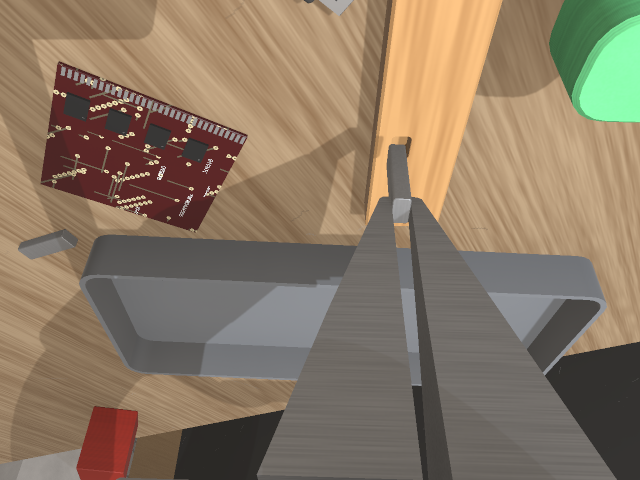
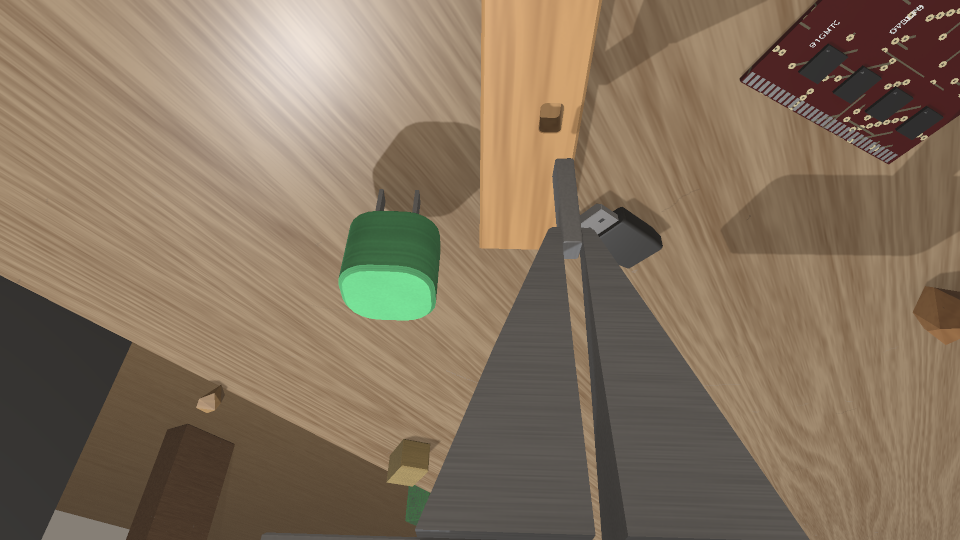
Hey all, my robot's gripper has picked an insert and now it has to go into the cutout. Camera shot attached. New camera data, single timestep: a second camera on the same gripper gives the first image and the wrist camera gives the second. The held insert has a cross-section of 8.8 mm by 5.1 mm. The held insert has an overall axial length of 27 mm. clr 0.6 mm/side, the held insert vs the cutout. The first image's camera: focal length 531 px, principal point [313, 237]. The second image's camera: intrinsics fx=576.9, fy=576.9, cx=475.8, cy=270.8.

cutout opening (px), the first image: [400, 148]
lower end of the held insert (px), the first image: [395, 155]
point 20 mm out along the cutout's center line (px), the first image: [405, 191]
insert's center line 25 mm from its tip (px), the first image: [400, 206]
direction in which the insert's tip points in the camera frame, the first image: [0.06, -0.68, 0.73]
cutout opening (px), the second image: [551, 118]
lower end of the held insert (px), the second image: [562, 167]
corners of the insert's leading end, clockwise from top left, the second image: [555, 157], [574, 157], [569, 177], [551, 177]
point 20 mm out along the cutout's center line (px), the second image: [555, 166]
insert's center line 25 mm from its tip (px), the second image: [570, 243]
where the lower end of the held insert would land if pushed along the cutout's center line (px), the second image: [560, 140]
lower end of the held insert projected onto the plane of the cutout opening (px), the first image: [393, 130]
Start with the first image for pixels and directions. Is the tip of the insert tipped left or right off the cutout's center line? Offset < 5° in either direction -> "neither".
neither
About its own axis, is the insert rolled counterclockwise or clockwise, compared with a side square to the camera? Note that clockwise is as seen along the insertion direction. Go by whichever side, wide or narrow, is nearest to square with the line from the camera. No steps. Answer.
clockwise
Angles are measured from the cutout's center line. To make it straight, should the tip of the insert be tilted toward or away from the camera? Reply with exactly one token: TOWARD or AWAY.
TOWARD
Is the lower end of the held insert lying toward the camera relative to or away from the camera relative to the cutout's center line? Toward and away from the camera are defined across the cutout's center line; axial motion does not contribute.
toward
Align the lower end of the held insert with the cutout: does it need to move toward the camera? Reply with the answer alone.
no
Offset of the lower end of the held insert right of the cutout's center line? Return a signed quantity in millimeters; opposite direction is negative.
-2
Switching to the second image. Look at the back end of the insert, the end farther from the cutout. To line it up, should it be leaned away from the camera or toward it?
Toward it
